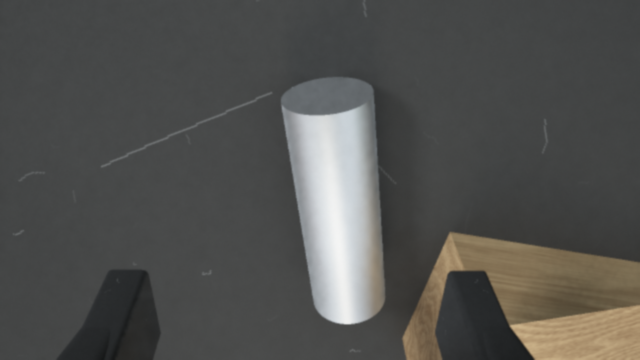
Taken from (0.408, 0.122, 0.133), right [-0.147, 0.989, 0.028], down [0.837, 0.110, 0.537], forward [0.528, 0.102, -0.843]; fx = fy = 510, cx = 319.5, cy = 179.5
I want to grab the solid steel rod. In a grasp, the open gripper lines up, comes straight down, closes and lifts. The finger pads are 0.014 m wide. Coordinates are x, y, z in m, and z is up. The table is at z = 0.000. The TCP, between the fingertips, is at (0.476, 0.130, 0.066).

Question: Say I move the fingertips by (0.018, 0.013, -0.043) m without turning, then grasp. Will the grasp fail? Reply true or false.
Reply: true
